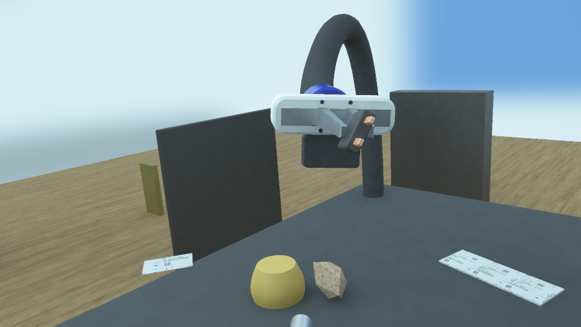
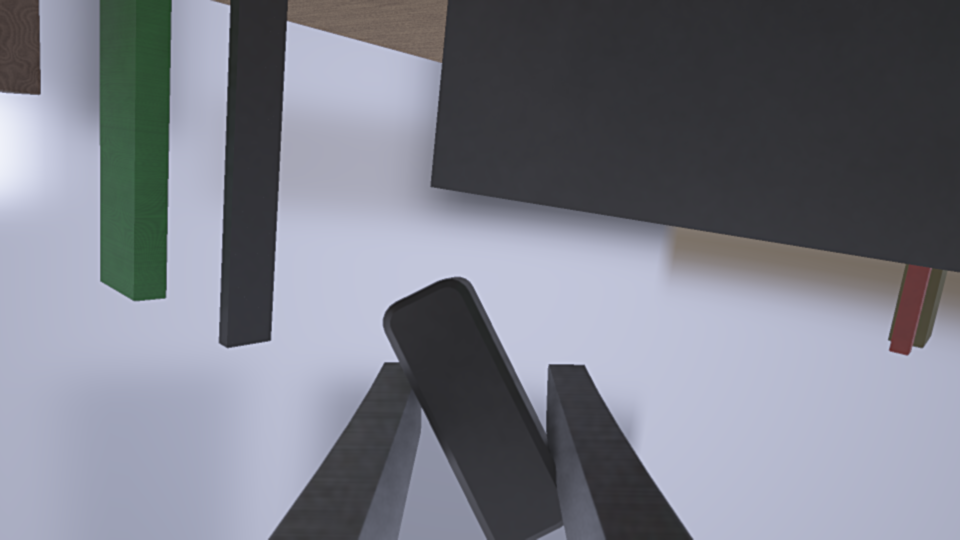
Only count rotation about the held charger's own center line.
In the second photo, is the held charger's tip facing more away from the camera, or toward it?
away

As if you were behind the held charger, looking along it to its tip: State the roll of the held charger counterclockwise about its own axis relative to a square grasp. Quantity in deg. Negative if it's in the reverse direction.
27.0
